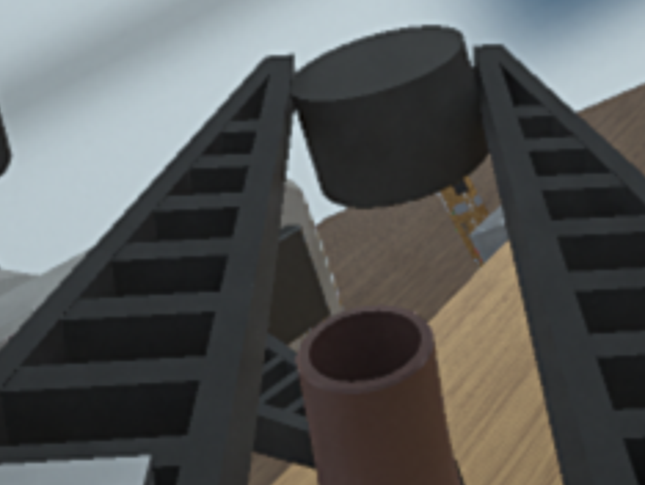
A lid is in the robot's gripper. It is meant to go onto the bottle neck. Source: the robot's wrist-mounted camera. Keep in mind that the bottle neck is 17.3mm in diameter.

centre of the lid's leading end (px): (406, 164)
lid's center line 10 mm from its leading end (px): (385, 92)
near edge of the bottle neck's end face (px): (369, 389)
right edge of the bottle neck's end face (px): (433, 332)
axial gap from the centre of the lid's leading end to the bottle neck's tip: 20 mm
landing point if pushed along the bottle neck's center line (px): (426, 297)
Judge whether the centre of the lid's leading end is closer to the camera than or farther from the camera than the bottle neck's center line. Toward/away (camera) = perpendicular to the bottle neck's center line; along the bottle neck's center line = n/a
farther
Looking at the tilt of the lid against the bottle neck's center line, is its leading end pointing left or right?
right
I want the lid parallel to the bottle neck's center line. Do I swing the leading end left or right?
left
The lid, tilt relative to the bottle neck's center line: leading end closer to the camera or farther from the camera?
closer
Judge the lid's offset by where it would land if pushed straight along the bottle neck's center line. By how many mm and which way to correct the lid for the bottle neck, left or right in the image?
9 mm left
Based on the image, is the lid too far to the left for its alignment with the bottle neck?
No
